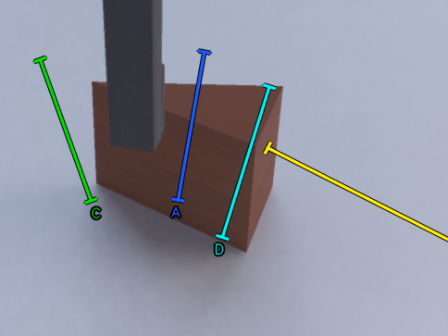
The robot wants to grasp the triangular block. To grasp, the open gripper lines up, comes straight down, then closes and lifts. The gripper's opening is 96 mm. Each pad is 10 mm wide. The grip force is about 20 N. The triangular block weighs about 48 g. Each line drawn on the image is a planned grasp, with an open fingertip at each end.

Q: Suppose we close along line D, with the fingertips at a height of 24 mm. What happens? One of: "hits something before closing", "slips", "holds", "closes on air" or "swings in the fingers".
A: holds
